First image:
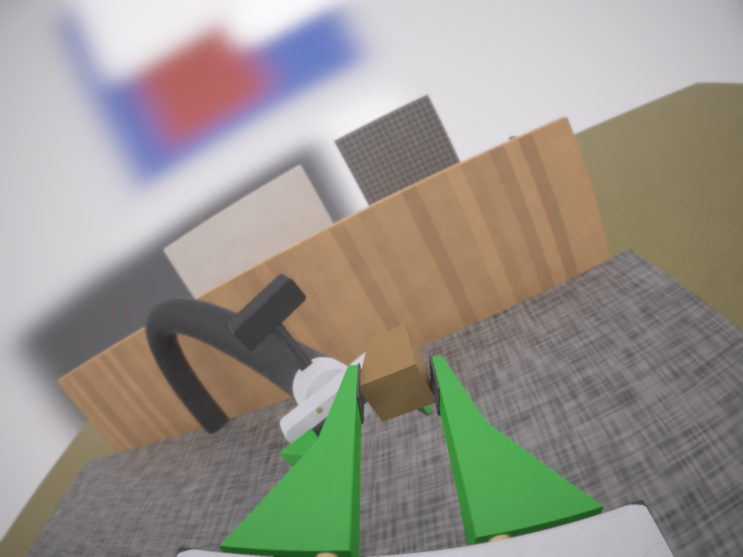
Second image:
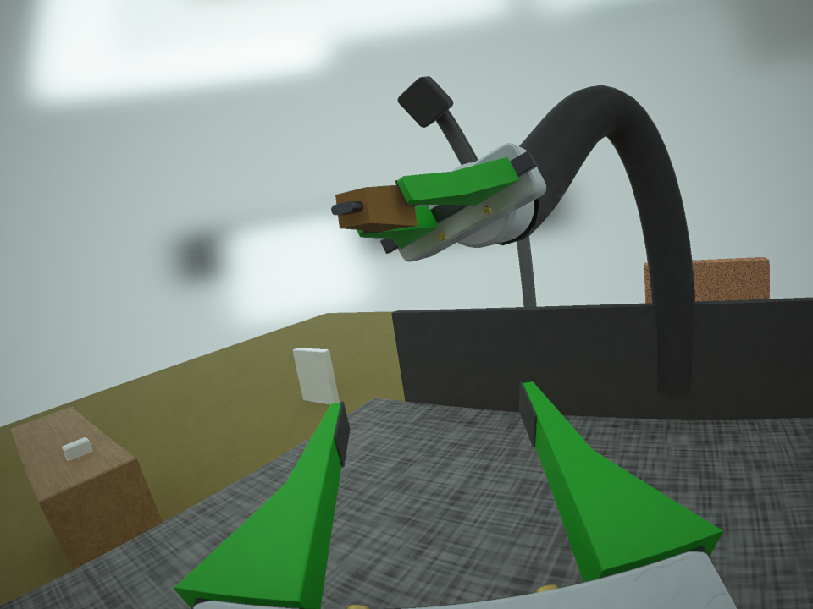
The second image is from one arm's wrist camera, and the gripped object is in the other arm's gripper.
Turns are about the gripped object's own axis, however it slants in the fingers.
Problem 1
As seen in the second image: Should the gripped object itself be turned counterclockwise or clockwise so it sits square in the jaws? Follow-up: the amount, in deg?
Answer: counterclockwise, 20.7°
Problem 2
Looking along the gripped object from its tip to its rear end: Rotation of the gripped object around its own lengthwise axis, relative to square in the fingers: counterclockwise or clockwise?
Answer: clockwise
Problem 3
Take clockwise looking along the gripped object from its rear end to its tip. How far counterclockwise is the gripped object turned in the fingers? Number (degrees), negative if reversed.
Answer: 20.7
